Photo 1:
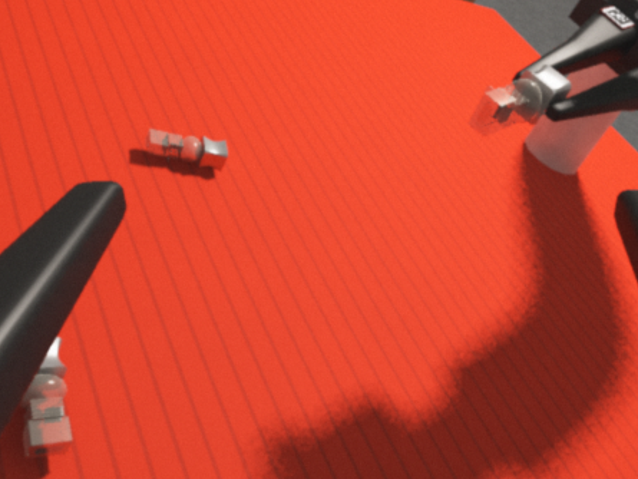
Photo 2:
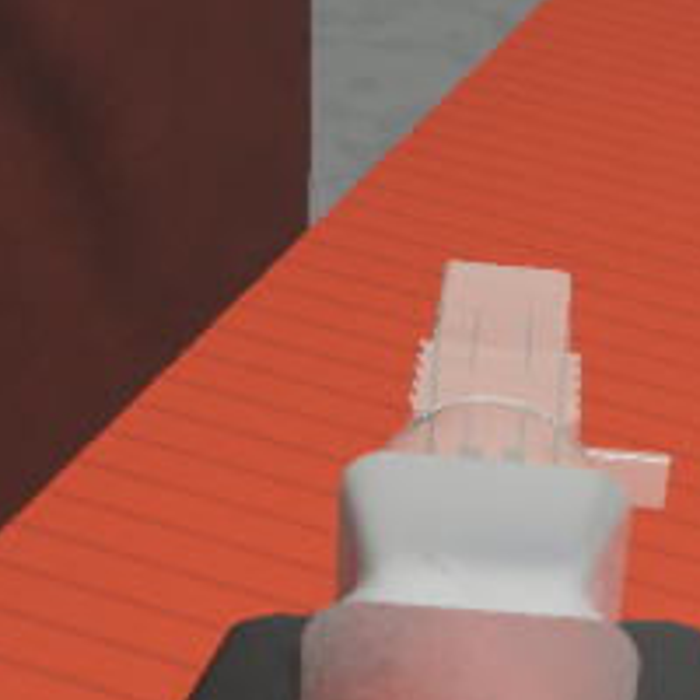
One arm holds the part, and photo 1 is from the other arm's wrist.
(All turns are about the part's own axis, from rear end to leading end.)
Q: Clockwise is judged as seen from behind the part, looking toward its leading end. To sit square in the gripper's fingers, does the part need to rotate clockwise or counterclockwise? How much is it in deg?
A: counterclockwise, 4°
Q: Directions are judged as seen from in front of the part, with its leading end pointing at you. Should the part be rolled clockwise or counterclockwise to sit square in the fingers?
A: clockwise
